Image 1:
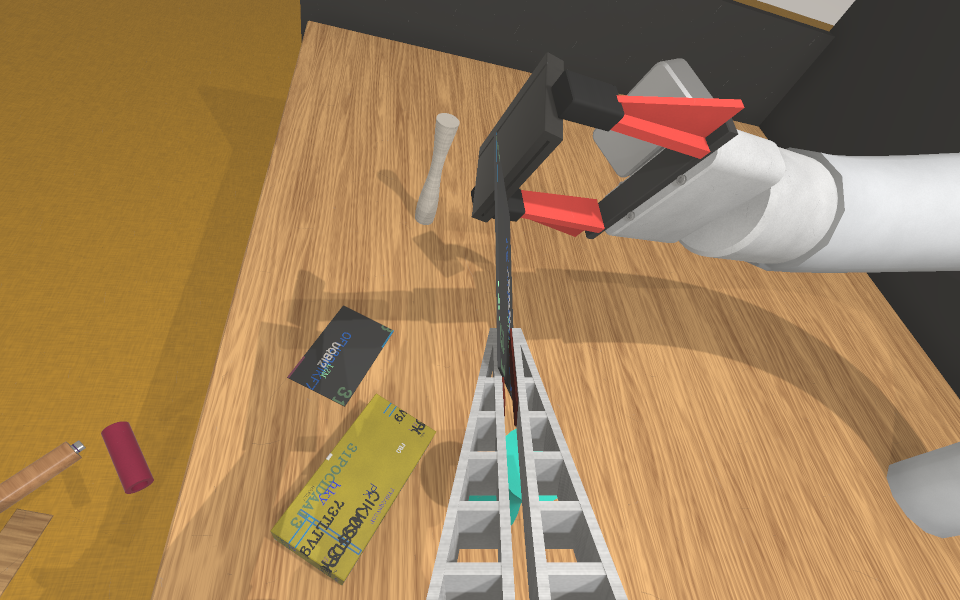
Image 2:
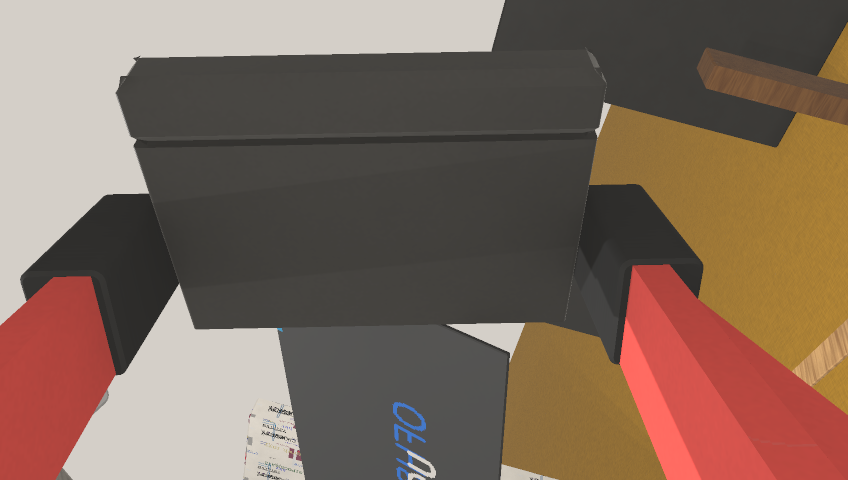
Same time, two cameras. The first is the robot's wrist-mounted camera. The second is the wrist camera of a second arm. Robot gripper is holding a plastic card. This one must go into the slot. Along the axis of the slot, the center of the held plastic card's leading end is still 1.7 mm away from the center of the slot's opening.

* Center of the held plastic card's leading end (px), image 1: (502, 180)
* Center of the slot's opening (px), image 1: (511, 183)
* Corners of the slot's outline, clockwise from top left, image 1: (545, 142), (548, 143), (484, 215), (482, 214)
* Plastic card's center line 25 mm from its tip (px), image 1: (504, 232)
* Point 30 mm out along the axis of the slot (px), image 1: (507, 243)
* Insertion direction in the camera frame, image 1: [0.08, -0.89, 0.44]
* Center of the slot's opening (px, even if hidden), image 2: (380, 307)
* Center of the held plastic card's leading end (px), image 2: (373, 293)
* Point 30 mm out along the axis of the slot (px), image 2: (388, 412)
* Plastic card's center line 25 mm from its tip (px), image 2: (380, 391)
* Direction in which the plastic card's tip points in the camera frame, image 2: [-0.02, -0.82, -0.58]
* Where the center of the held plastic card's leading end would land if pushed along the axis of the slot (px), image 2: (373, 286)
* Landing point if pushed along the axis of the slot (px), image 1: (503, 176)
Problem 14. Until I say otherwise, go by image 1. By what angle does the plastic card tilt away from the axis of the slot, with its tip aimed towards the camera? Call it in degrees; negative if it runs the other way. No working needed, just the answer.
3
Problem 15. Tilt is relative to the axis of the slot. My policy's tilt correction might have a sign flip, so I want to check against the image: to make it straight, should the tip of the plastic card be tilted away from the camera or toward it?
The tip should be tilted away from the camera.
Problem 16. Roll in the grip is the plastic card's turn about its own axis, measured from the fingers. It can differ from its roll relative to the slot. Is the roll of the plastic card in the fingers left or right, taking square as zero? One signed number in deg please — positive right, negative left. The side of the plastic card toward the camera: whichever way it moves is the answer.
-9
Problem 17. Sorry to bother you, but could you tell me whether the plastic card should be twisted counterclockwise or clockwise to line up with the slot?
Clockwise
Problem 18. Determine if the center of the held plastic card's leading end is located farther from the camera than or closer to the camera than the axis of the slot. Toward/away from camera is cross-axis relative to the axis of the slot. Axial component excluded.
Closer
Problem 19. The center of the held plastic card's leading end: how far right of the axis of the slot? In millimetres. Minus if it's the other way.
-3.8
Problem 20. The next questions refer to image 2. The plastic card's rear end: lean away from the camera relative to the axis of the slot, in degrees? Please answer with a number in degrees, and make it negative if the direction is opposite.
-6
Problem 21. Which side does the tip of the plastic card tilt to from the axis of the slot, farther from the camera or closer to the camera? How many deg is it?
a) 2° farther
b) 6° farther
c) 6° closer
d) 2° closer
b
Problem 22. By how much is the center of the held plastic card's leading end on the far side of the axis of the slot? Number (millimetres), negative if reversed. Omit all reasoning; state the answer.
5.1
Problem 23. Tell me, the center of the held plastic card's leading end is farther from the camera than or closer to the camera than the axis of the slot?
Farther
